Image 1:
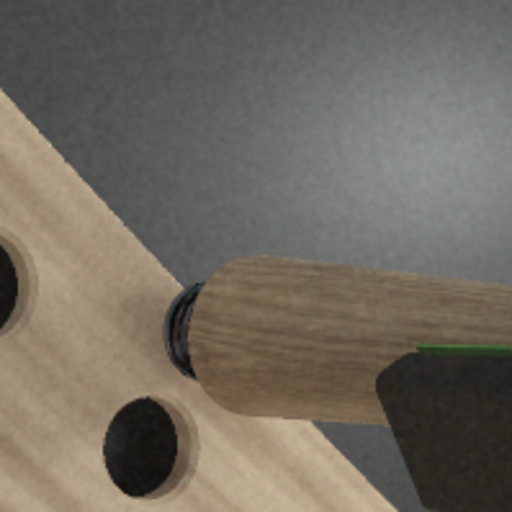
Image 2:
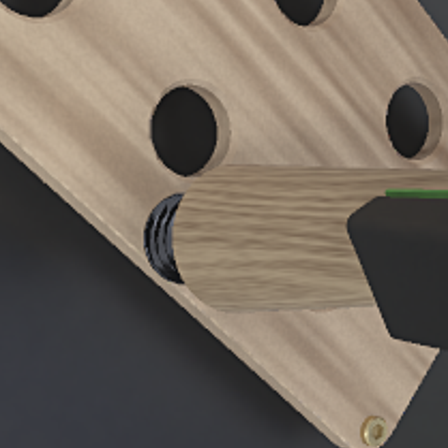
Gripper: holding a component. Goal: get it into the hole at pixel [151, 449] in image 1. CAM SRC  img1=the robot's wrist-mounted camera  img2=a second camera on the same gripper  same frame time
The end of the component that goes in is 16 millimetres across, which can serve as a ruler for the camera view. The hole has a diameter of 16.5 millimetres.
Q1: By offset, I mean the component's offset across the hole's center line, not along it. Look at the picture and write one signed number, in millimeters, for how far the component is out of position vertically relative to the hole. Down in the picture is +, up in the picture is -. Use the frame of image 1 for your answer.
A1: -19.1 mm
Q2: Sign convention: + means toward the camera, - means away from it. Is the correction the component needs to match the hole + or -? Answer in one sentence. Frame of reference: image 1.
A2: The correction is +.
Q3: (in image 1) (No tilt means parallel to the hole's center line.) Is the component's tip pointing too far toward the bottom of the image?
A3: No
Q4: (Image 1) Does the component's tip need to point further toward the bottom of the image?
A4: Yes
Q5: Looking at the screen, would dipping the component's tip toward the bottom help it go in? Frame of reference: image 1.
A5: Yes
